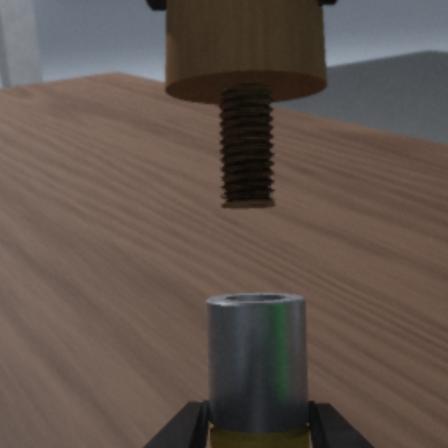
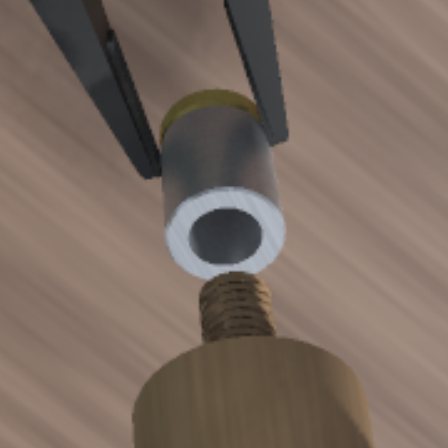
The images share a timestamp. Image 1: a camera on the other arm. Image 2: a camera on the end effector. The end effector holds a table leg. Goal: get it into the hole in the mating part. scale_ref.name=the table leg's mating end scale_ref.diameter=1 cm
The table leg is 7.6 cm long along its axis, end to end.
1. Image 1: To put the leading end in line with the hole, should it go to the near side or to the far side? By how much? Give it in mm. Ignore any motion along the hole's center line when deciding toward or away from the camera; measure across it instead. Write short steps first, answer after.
Image 1: leading end at [248, 207], hole at [255, 297]
Image 2: leading end at [234, 295], hole at [225, 237]
Let g be the gap along the axis, d the offset away from image 1's camera, and s the offset to the right in image 1
s ≈ -0.9 mm
In image 1 it looks 15.9 mm out along the axis: 0.99 g + 0.11 d = 15.9
In image 2 it looks 8.0 mm out along the axis: 0.63 g + 0.76 d + 0.16 s = 8.0
Solving: g = 16.4 mm, d = -2.9 mm
=> 2.9 mm to the far side
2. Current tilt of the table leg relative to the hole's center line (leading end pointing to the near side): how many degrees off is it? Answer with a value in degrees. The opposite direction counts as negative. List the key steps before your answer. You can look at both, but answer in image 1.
If it were straight, the table leg would be seen about 90° from end-on
It's seen about 93° from end-on
Its back end leans 93 - 90 = 3° to the far side, so its leading end points to the near side
=> +3
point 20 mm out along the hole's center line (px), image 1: [252, 186]
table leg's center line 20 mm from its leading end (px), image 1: [245, 94]
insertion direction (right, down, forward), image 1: [0.03, 1.00, 0.01]
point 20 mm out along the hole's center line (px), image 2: [236, 331]
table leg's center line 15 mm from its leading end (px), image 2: [244, 379]
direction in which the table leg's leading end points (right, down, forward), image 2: [-0.02, -0.61, 0.79]
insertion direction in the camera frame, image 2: [-0.01, -0.57, 0.82]
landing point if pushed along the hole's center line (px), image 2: [225, 220]
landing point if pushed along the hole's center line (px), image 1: [250, 299]
